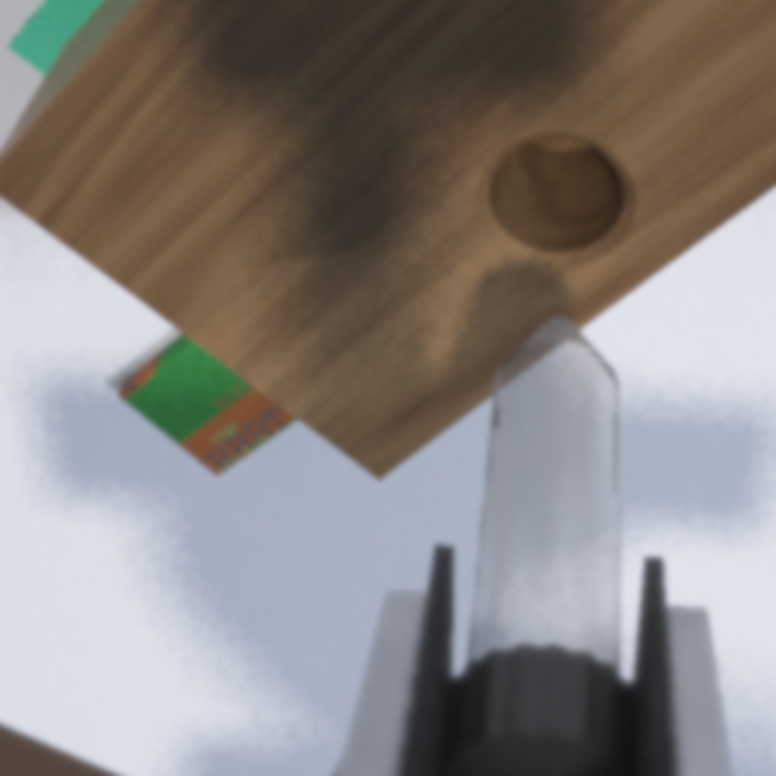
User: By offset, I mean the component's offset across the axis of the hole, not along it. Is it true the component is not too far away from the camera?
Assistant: Yes
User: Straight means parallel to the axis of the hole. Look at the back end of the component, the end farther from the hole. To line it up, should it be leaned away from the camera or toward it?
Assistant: Away
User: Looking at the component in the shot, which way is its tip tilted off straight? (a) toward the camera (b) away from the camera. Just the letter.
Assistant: b
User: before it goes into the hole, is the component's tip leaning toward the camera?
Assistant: no
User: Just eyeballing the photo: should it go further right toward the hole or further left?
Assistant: It should go further left.
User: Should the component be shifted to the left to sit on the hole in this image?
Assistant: Yes
